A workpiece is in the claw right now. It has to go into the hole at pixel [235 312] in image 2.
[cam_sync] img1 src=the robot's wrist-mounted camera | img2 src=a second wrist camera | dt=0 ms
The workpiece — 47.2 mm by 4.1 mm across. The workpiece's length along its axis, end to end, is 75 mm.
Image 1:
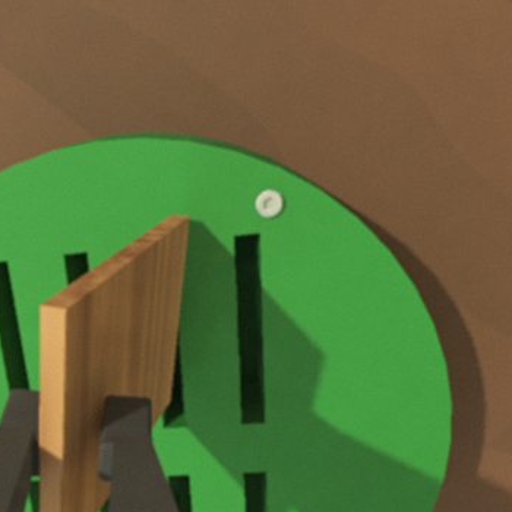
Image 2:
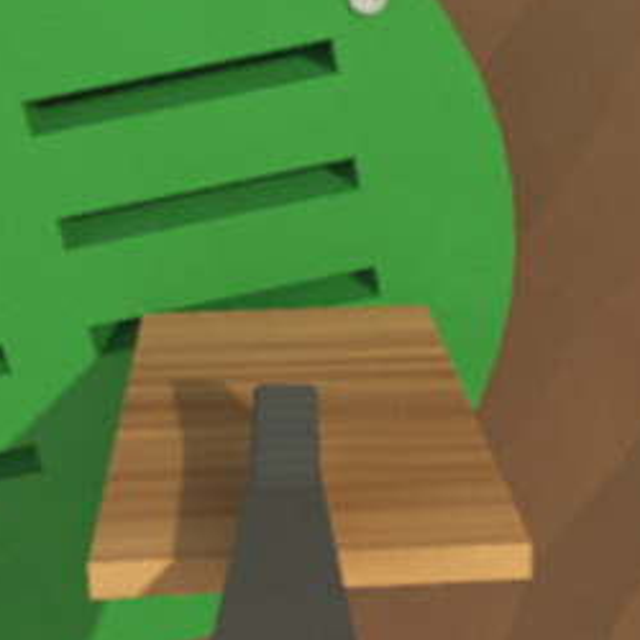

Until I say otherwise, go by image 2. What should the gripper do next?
Swing the workpiece's tail end 11.5° away from the camera, pivoting on its tip. Twist it 10.3° counterclockwise, as seen from its tail end. Move the workpiece 8.2 mm left and 1.0 mm toward the camera. Then guide it straight in.
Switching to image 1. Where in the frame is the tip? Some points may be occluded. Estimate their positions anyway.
[171, 313]
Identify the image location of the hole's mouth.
[167, 341]
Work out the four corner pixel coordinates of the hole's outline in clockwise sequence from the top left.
[146, 245], [171, 242], [185, 427], [163, 428]
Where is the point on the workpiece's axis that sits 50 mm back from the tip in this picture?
[104, 390]
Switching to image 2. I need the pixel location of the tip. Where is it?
[285, 321]
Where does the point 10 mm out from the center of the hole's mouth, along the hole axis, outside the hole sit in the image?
[238, 345]
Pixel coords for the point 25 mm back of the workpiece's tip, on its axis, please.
[291, 381]
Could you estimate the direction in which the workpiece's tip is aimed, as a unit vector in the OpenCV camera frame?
[-0.06, -0.18, 0.98]
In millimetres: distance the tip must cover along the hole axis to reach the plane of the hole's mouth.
3.0 mm
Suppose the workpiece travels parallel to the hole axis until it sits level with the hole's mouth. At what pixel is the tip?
[283, 311]
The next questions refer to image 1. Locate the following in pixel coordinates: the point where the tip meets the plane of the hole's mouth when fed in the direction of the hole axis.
[171, 310]
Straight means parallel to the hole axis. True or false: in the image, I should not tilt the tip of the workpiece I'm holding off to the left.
False
